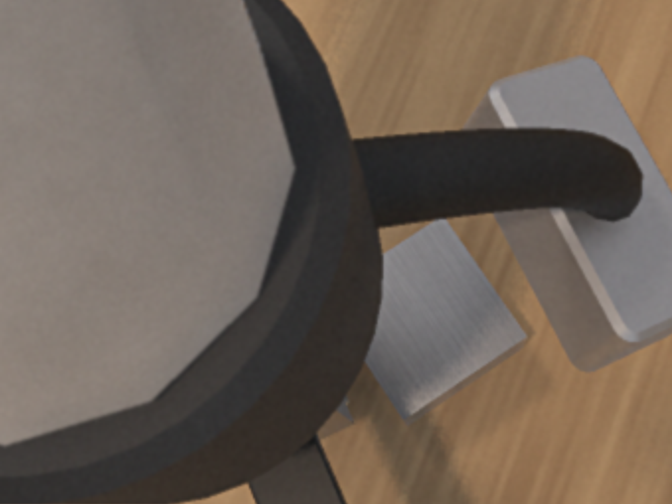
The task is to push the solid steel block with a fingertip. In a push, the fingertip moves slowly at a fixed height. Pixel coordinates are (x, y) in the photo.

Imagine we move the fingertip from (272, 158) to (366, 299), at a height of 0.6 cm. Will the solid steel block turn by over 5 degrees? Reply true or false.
true
